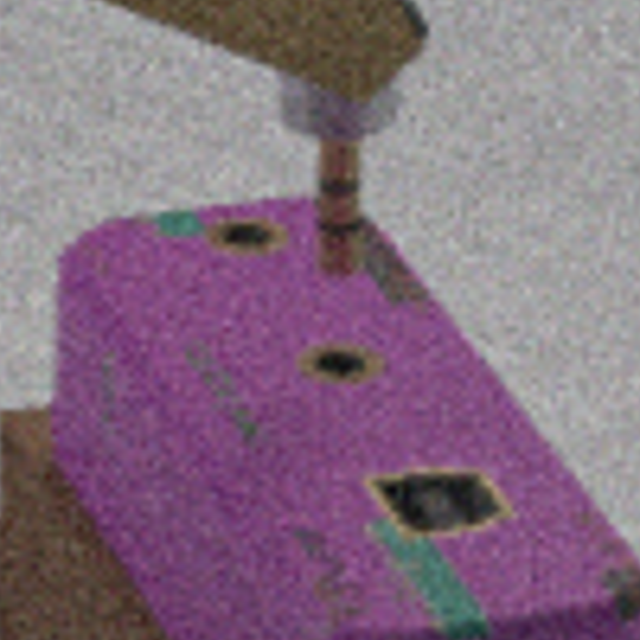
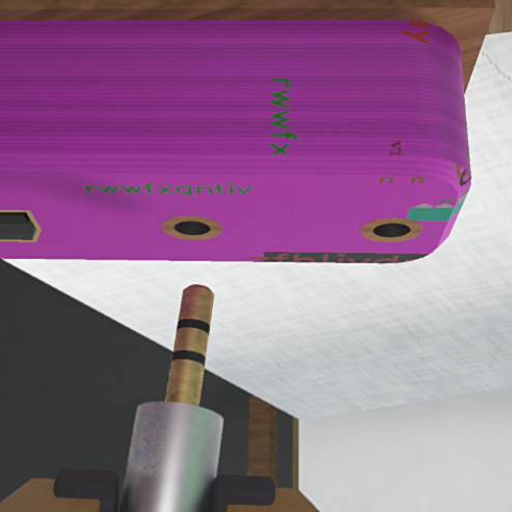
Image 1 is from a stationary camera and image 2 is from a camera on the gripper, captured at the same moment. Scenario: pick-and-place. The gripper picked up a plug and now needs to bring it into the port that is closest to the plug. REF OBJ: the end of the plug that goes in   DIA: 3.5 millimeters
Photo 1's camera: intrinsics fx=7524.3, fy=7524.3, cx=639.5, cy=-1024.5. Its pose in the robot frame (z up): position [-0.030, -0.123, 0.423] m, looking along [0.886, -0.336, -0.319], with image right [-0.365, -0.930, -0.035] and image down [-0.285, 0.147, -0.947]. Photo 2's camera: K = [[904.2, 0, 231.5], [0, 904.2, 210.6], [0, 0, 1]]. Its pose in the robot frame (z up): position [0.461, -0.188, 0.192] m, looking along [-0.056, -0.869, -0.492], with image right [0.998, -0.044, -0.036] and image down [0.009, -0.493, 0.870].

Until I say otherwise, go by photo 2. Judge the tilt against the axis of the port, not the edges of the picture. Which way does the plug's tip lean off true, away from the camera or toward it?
Away
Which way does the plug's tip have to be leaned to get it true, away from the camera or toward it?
Toward
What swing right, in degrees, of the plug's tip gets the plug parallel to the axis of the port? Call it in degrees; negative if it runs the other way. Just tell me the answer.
-5
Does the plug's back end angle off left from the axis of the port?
Yes
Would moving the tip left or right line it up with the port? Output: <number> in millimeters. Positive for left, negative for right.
1.1
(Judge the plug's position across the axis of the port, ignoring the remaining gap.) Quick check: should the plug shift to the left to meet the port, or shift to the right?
It should shift to the left.
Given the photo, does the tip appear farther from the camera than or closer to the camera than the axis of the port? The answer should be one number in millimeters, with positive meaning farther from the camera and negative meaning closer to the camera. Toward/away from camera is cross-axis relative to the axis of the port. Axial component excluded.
-0.1
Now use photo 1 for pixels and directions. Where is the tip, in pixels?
x=339, y=270
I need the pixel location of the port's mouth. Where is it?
x=340, y=364
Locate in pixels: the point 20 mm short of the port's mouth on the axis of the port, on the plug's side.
x=350, y=121
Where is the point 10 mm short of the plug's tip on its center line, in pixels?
x=339, y=156
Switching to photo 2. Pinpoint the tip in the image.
x=199, y=288
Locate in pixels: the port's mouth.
x=192, y=228
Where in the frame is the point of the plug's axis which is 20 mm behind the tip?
x=171, y=474
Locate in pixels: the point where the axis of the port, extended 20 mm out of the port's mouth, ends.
x=182, y=406
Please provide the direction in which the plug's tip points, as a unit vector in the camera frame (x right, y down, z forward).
[0.12, -0.87, 0.47]
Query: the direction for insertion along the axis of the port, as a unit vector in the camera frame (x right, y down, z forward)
[0.03, -0.91, 0.41]
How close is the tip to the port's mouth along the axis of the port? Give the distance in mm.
7.2 mm
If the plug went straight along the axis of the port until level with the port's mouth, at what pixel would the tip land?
x=202, y=228
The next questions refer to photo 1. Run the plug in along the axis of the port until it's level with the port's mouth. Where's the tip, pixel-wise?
x=335, y=357
